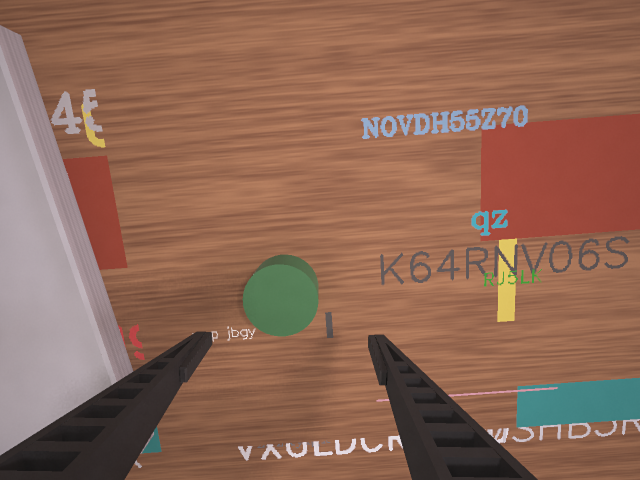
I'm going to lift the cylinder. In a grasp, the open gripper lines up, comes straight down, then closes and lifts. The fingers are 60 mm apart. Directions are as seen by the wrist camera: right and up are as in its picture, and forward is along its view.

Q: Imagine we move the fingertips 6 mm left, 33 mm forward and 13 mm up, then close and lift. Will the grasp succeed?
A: Yes
